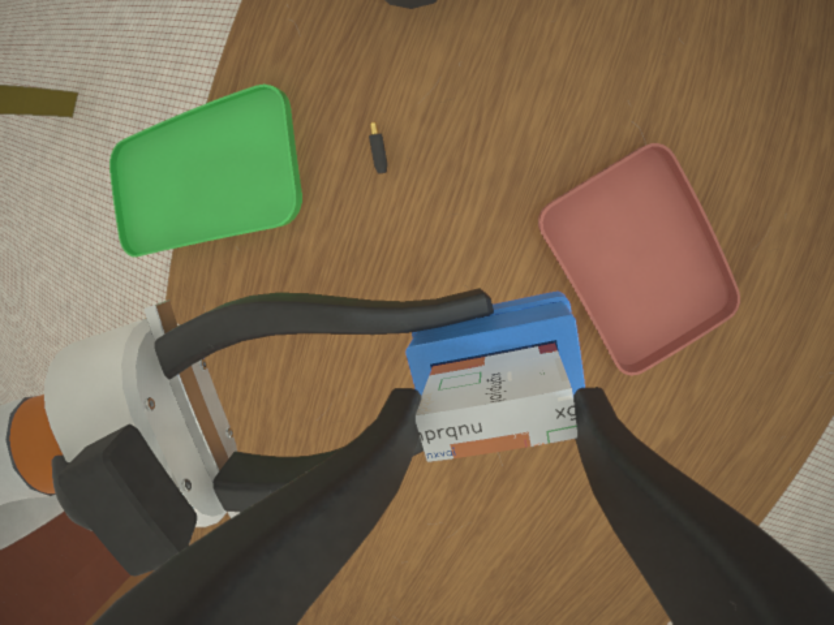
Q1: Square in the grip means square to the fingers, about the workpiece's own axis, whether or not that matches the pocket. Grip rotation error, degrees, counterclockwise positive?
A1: +11°

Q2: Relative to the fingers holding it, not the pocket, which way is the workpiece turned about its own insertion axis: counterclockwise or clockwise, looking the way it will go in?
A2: Counterclockwise

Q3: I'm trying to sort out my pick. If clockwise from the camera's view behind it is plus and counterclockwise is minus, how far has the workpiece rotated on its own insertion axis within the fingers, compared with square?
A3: -11°
